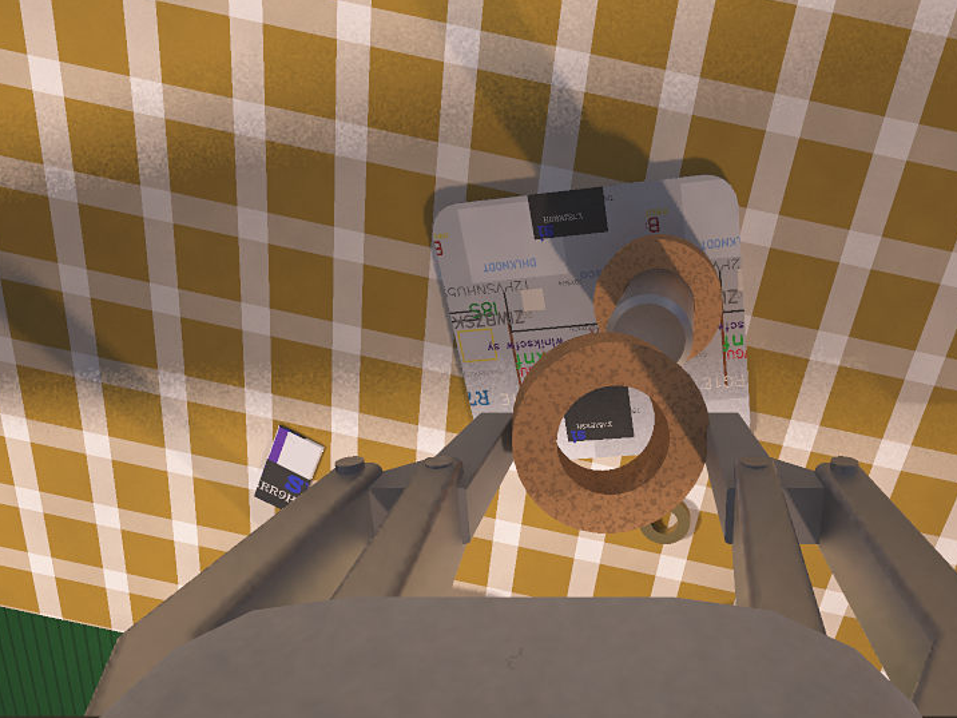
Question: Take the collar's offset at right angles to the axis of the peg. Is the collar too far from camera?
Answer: Yes
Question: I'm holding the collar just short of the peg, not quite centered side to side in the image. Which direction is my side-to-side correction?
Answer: Rightward.
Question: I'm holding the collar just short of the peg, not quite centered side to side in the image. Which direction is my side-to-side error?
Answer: Leftward.
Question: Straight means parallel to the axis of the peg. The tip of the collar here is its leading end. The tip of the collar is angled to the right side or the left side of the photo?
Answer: It is angled to the left side.
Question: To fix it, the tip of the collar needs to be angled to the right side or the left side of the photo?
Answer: It needs to be angled to the right side.
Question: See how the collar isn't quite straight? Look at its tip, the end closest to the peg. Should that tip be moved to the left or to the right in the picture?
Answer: Right
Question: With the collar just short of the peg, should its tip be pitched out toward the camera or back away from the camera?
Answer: Out toward the camera
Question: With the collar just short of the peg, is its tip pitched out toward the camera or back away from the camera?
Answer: Back away from the camera
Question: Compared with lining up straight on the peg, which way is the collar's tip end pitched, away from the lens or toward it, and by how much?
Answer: Away from the lens, 11°
